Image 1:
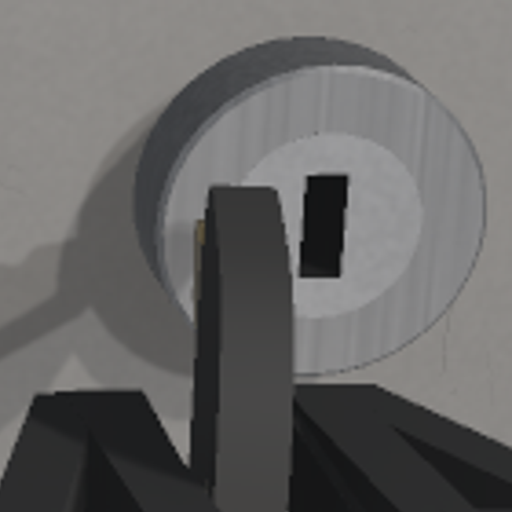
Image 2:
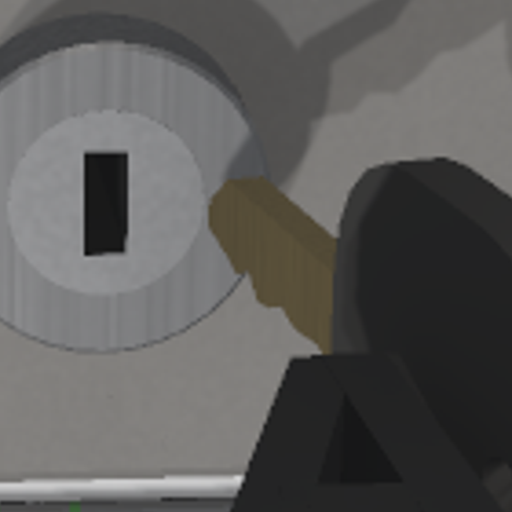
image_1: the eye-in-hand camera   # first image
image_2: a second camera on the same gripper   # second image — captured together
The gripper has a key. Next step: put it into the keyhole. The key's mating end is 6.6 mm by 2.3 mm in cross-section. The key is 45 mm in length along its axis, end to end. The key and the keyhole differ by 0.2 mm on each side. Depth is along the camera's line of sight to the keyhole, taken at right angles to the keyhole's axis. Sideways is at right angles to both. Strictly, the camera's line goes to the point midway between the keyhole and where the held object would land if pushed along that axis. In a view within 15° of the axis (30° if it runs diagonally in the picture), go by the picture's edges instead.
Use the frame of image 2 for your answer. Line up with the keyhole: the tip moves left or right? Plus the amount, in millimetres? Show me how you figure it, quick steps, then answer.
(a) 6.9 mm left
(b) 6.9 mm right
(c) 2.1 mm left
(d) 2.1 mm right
Tip at [226, 211], keyhole at [105, 203]
Gap along the axis ≈ 1.5 mm
Pushed straight in, it lands at [222, 202]
Its miss has a component of 108.8 px right
Scale that way ≈ 15.74 px/mm
Offset = 108.8 / 15.74 = 6.9 mm
=> a

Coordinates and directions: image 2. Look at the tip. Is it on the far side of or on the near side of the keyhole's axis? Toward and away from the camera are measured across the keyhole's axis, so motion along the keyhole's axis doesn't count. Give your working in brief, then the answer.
Image 2: tip at [226, 211], keyhole at [105, 203]
Image 1: tip at [212, 234], keyhole at [323, 226]
Let g be the gap along the axis, d the offset away from image 2's camera, and s the offset to the right in image 2
s ≈ 6.9 mm
In image 2 it looks 2.8 mm out along the axis: 0.37 g + 0.93 d - 0.05 s = 2.8
In image 1 it looks -3.8 mm out along the axis: 0.44 g - 0.84 d - 0.3 s = -3.8
Solving: g = 1.4 mm, d = 2.8 mm
=> far side

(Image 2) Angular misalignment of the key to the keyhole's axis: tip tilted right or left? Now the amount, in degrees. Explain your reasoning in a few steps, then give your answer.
Tip at [226, 211]
30 mm back along its center line: [437, 405]
If it were straight, that would be at [318, 414]
The difference has a component of 115.6 px right
At about 19.42 px/mm, that's 115.6 / 19.42 = 6.0 mm
Its tail end leans asin(6.0 / 30) = 12° that way, so its tip points left
=> left, 12°
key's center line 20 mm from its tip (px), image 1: [225, 358]
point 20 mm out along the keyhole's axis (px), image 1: [427, 348]
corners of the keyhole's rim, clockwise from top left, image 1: [305, 174], [349, 173], [340, 277], [297, 278]
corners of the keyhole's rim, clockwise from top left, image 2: [84, 151], [128, 150], [126, 254], [83, 255]
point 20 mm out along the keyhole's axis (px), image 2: [146, 327]
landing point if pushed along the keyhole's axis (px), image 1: [207, 226]
